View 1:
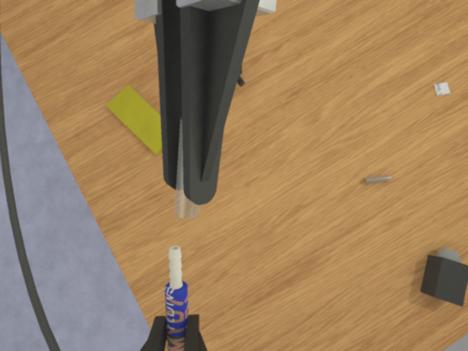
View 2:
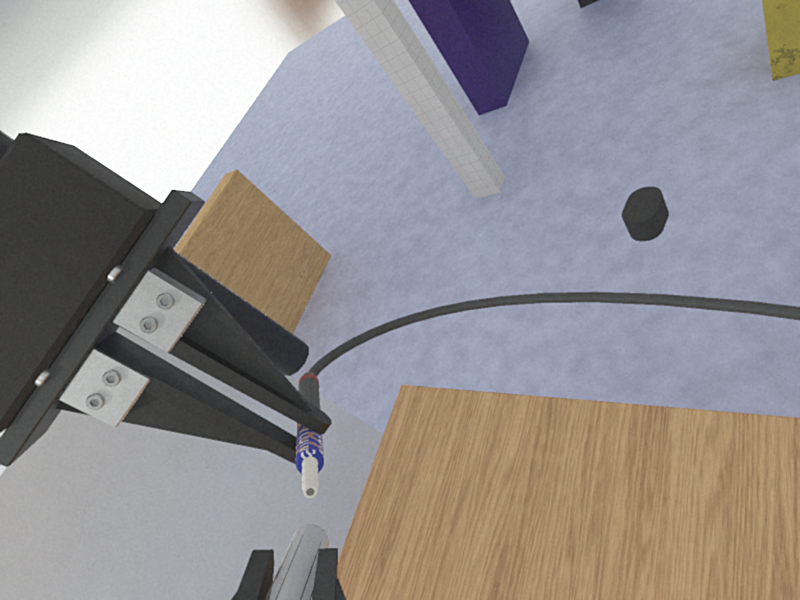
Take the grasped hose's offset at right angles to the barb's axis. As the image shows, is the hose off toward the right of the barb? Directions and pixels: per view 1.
Yes

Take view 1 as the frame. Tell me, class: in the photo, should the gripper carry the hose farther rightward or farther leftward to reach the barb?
It should carry it farther leftward.

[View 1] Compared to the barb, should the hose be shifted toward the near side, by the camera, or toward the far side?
Toward the near side, 2.6 mm.

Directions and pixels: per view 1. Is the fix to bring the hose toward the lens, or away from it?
Toward the lens, 2.6 mm.

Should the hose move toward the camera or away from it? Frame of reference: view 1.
toward

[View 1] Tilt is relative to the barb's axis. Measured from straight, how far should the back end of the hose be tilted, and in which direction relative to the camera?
14°, away from the camera

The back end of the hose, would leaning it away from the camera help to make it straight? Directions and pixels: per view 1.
Yes

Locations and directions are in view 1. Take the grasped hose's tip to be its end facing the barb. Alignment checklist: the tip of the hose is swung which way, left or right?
left
